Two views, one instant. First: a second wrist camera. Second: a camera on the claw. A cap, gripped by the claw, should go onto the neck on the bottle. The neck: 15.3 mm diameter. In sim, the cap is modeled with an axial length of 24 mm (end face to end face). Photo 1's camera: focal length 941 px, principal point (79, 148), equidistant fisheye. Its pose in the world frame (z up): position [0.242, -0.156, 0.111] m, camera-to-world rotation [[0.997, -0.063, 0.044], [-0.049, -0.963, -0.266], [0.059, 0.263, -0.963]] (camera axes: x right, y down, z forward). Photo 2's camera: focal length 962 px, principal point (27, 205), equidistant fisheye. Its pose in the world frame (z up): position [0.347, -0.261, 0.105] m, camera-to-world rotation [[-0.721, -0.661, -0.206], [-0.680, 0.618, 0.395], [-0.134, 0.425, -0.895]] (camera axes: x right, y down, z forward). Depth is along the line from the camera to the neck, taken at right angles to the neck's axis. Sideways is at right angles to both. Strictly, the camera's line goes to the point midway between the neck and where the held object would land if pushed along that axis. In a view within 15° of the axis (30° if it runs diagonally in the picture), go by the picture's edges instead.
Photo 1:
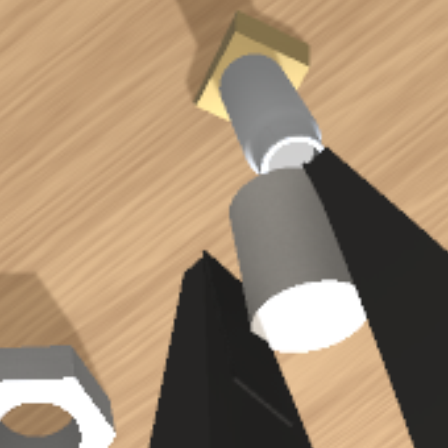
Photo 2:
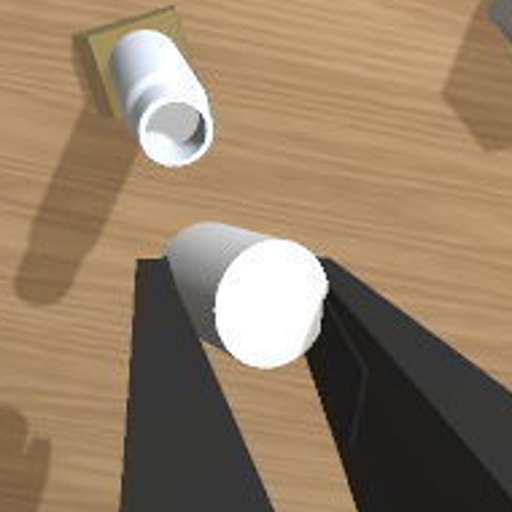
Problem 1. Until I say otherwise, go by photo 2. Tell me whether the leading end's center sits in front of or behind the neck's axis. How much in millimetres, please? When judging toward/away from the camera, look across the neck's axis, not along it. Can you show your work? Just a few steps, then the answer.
Photo 2: leading end at (206, 277), neck at (176, 131)
Photo 1: leading end at (283, 204), neck at (295, 168)
Let g be the gap along the axis, d the offset away from photo 2's camera, and s the offset to the right in photo 2
s ≈ -5.0 mm
In photo 2 it looks 24.8 mm out along the axis: 0.35 g + 0.94 d + 0.04 s = 24.8
In photo 1 it looks 4.6 mm out along the axis: 0.46 g - 0.68 d + 0.58 s = 4.6
Solving: g = 35.9 mm, d = 13.2 mm
Answer: behind, 13.2 mm
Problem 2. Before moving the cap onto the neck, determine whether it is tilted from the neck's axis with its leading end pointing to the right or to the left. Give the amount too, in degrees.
left, 19°
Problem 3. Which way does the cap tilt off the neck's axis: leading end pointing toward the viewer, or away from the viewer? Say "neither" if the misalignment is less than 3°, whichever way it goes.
away
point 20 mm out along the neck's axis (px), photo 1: (316, 209)
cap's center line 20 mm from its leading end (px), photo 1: (306, 296)
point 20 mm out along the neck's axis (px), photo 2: (192, 166)
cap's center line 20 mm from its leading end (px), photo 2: (260, 299)
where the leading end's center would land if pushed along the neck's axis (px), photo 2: (176, 197)
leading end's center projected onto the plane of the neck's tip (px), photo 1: (249, 128)
